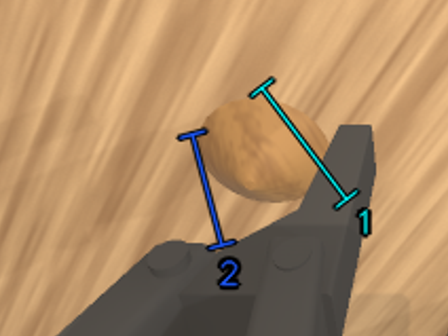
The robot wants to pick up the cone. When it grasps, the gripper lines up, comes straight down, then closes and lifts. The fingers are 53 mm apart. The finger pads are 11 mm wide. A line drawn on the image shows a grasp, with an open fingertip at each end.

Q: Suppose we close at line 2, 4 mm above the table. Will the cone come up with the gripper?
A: No.
